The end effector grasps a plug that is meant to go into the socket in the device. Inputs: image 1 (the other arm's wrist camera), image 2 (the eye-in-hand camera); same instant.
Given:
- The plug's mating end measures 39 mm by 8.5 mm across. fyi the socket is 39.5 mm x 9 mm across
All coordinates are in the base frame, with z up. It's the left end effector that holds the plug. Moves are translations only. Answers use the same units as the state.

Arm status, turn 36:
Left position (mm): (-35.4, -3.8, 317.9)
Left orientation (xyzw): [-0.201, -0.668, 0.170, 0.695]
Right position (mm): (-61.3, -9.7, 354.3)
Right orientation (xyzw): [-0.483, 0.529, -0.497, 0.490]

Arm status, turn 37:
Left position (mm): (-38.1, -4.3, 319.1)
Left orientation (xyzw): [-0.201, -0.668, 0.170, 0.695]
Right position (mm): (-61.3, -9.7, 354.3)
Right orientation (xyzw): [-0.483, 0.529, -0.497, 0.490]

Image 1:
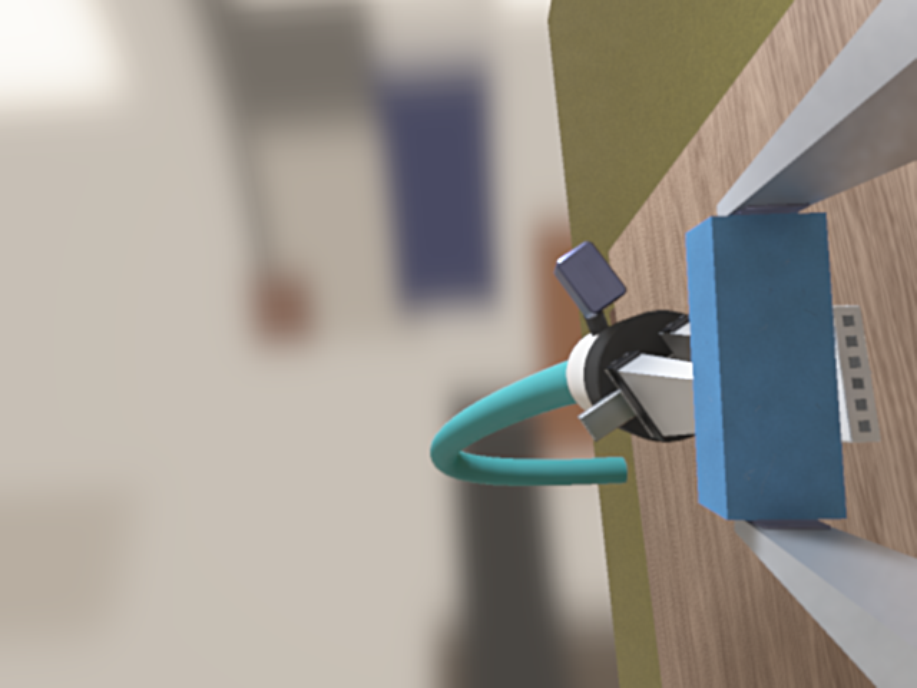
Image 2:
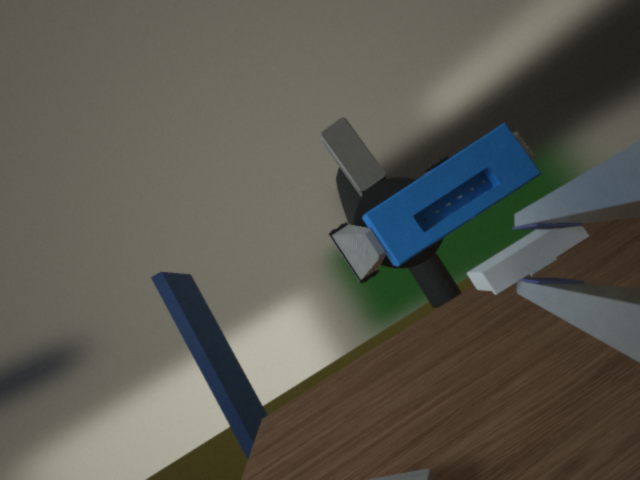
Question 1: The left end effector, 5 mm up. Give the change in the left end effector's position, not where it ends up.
(0.0, 0.0, 5.0)
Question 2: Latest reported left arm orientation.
[-0.201, -0.668, 0.170, 0.695]
